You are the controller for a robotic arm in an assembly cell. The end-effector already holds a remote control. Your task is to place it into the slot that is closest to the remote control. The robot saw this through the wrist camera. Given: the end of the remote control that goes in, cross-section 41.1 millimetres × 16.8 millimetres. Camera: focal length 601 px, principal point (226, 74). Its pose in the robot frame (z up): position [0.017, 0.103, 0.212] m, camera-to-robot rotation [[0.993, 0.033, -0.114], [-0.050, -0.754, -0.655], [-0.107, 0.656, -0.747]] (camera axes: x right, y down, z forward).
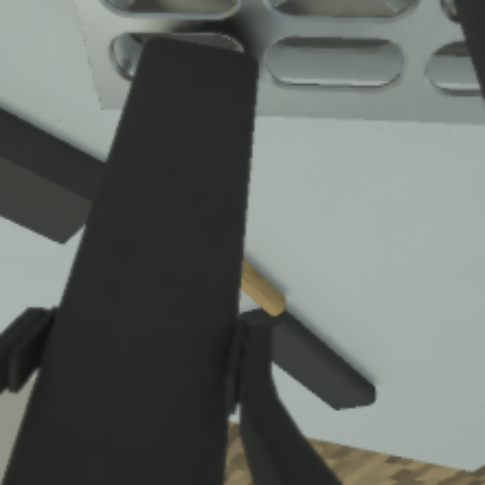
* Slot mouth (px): (177, 60)
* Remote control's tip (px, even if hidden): (200, 61)
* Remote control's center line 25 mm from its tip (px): (190, 111)
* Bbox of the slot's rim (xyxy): [113, 34, 242, 84]
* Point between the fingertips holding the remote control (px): (148, 329)
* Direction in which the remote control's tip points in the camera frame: [0.10, -0.65, 0.75]
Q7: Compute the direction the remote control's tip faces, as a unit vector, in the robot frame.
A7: [-0.01, -0.01, -1.00]
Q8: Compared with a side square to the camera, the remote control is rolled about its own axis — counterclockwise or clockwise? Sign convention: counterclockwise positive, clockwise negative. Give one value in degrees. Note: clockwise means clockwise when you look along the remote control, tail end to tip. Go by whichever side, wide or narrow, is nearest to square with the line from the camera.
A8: 2
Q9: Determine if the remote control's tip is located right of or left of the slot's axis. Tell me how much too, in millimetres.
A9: 8.1 mm right
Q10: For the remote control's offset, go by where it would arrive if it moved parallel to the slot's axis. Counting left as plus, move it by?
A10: 8.1 mm
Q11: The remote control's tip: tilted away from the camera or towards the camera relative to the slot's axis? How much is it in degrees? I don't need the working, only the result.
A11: 1 degree away
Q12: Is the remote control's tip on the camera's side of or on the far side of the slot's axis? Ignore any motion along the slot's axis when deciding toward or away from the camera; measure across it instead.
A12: Camera's side
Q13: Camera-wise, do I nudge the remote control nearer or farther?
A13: farther
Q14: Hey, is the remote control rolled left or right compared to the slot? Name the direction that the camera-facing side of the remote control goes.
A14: Right
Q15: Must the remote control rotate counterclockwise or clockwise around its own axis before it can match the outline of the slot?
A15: Counterclockwise
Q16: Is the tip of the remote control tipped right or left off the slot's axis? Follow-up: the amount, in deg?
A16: 0 degrees
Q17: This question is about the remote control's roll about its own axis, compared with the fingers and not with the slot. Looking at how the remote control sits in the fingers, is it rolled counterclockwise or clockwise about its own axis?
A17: Clockwise
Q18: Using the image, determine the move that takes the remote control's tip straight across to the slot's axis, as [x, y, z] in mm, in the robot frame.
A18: [-8.5, -0.1, 0.0]
